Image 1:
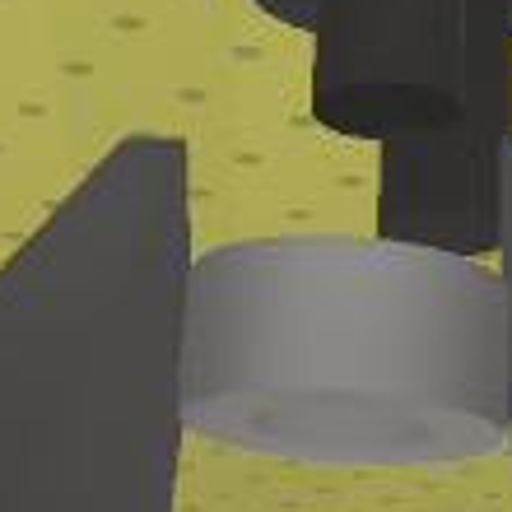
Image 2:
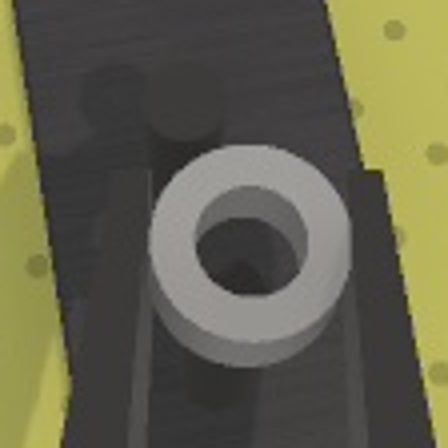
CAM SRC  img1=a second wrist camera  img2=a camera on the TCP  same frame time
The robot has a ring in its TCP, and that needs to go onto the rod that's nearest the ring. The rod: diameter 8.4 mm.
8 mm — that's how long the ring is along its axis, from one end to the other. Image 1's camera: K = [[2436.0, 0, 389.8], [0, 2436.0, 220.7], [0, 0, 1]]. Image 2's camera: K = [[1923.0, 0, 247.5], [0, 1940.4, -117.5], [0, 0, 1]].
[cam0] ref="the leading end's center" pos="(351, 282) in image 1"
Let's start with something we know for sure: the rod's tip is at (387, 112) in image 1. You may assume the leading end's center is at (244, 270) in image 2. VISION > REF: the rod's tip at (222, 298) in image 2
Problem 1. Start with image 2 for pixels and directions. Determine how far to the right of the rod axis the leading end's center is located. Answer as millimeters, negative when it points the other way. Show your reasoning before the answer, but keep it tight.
Leading end at (244, 270), rod at (222, 298)
Gap along the axis ≈ 9.9 mm
Pushed straight on, it lands at (240, 298)
Its miss has a component of 17.6 px right
Scale that way ≈ 10.62 px/mm
Offset = 17.6 / 10.62 = 1.7 mm
So: 1.7
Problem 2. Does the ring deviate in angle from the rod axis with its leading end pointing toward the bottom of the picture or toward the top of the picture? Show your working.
Leading end at (244, 270)
10 mm back along its center line: (253, 233)
If it were straight, that would be at (248, 239)
The difference has a component of 5.7 px toward the top of the picture
At about 11.62 px/mm, that's 5.7 / 11.62 = 0.5 mm
Its rear end leans asin(0.5 / 10) = 3° that way, so its leading end points toward the bottom of the picture
So: Down
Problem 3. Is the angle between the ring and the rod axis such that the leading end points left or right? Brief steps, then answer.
Leading end at (244, 270)
10 mm back along its center line: (253, 233)
If it were straight, that would be at (248, 239)
The difference has a component of 4.6 px right
At about 11.77 px/mm, that's 4.6 / 11.77 = 0.4 mm
Its rear end leans asin(0.4 / 10) = 2° that way, so its leading end points left
So: Left
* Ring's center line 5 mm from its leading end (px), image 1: (344, 372)
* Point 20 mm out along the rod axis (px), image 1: (376, 464)
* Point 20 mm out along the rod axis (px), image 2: (229, 239)
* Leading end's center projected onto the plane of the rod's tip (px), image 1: (357, 112)
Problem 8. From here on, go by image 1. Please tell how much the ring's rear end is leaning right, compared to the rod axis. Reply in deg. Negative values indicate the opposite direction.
-2
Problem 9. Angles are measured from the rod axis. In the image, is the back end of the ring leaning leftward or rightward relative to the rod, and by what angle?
Leftward, 2°
